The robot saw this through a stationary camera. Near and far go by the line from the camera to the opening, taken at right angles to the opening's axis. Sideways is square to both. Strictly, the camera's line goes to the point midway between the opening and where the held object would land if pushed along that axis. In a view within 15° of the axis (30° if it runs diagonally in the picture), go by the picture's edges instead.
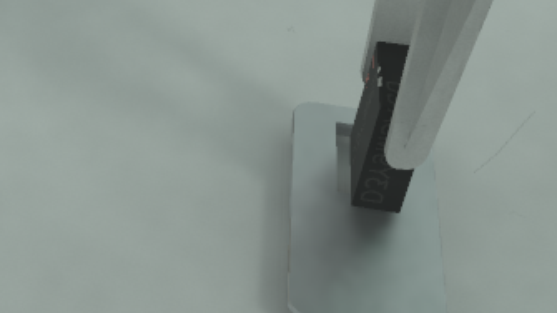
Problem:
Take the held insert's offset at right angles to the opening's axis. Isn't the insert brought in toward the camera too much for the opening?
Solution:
Yes

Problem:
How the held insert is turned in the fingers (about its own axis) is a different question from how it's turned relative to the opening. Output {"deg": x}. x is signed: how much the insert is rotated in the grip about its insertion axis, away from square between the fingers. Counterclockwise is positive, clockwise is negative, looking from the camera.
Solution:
{"deg": -10}

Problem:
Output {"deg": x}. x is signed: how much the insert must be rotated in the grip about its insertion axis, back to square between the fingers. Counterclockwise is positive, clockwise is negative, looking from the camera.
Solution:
{"deg": 10}

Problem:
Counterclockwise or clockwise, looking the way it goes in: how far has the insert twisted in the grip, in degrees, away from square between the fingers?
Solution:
clockwise, 10 degrees

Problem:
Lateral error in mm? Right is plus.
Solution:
4.6 mm
